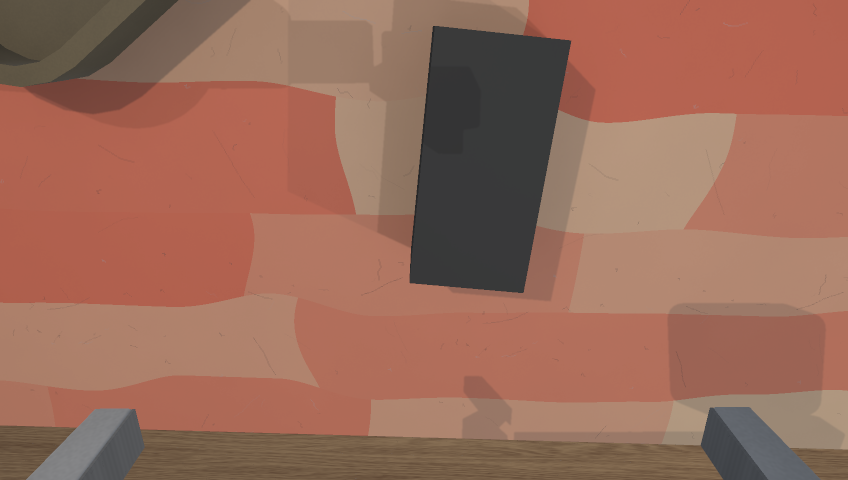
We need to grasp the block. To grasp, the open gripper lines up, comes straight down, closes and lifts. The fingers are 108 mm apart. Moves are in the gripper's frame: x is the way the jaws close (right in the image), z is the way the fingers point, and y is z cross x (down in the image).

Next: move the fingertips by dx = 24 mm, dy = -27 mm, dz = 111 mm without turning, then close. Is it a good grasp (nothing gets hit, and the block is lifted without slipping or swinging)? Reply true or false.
false

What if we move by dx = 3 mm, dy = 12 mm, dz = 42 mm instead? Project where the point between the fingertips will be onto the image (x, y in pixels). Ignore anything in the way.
(435, 354)
